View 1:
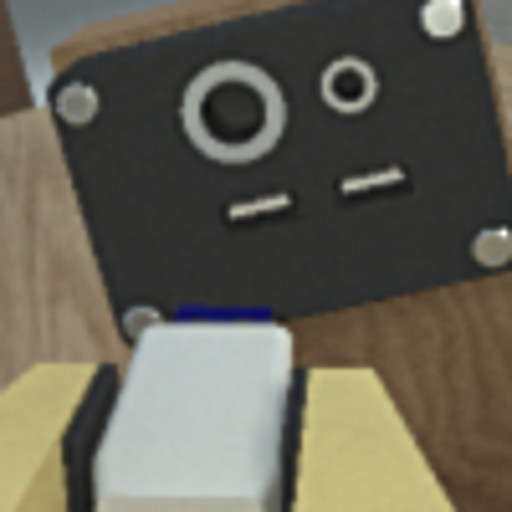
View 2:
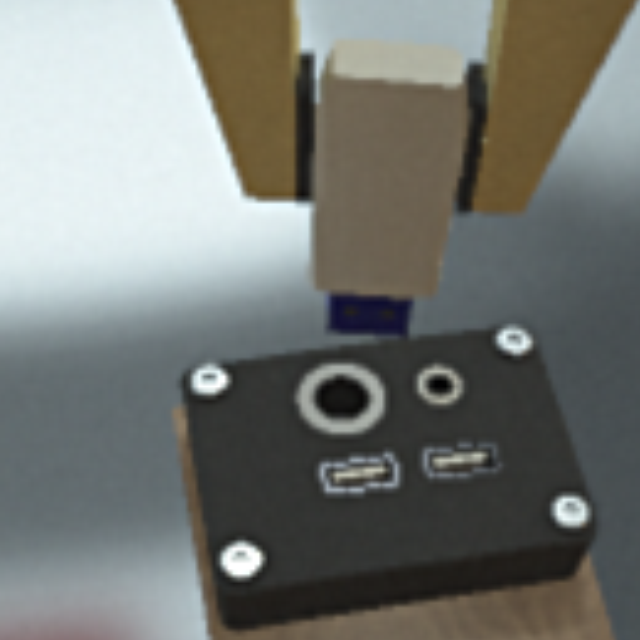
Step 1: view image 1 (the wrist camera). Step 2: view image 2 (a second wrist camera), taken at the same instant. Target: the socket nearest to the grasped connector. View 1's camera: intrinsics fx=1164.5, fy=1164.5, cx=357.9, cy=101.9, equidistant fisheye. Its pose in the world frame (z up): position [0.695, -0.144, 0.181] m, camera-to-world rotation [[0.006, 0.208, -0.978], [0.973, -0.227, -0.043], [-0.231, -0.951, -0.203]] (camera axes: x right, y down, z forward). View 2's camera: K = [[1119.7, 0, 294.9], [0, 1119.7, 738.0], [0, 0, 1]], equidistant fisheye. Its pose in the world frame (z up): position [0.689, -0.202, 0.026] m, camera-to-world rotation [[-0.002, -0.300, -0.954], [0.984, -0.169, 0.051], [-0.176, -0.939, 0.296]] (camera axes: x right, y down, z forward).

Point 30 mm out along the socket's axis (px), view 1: (244, 277)
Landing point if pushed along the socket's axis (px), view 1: (253, 216)
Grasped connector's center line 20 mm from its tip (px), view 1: (210, 388)
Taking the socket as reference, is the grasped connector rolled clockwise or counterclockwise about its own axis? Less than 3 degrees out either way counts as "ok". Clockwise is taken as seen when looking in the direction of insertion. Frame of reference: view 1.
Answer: Clockwise
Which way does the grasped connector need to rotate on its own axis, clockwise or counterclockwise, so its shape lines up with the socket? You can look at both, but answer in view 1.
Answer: Counterclockwise
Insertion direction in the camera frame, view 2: [0.00, 0.30, 0.95]
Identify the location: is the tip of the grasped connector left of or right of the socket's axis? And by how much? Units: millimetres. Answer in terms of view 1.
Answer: 1 mm left
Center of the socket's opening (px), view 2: (360, 474)
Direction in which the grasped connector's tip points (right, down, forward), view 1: [-0.03, -0.20, 0.98]
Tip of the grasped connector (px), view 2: (366, 324)
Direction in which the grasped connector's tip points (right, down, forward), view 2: [-0.02, 0.30, 0.95]
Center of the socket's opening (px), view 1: (260, 213)
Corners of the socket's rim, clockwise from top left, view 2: (323, 467), (391, 457), (397, 481), (328, 491)
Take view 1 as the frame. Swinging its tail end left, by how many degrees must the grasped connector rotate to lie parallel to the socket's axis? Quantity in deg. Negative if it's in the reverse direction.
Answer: 1.1
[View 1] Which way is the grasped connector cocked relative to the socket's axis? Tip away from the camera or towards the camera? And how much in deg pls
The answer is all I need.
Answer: 0.6 degrees away
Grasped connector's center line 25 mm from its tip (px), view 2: (380, 208)
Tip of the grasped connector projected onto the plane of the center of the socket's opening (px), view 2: (353, 477)
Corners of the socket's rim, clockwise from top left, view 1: (218, 206), (293, 189), (301, 219), (227, 236)
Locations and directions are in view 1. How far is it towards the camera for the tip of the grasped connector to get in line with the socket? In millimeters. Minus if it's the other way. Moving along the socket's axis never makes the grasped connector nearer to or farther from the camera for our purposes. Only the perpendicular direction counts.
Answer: 1
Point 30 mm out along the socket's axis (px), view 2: (369, 379)
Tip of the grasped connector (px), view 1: (225, 321)
